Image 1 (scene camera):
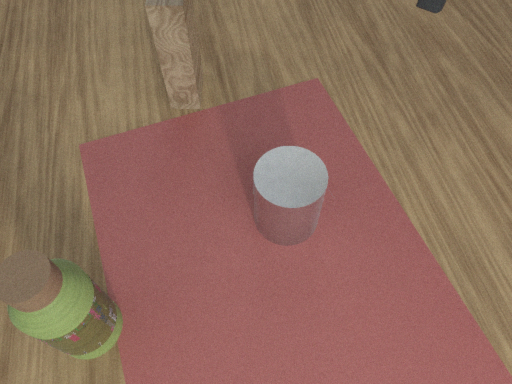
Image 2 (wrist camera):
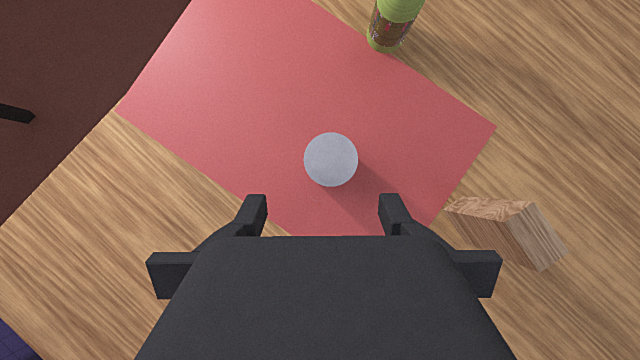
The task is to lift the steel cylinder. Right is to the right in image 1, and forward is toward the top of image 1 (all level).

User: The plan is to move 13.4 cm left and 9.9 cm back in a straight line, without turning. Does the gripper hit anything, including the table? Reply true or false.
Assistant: false
